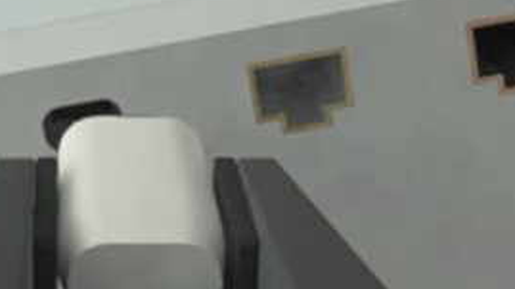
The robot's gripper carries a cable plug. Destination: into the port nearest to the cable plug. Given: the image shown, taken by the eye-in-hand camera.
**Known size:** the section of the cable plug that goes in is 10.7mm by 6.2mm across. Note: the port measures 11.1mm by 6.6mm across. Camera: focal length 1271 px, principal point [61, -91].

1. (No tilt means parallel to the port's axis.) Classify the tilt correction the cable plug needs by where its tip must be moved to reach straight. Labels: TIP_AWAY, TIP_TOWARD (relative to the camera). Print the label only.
TIP_AWAY
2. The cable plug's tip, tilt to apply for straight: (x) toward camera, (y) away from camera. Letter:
y
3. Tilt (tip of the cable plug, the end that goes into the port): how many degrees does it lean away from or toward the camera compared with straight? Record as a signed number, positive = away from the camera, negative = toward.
-3°
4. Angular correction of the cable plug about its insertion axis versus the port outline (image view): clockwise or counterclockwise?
counterclockwise
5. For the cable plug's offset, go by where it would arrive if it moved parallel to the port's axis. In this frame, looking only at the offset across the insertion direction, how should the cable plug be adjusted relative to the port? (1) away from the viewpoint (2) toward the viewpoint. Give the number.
1
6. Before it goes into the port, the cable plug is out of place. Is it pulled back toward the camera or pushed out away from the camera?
Pulled back
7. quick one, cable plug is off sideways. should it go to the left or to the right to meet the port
to the left
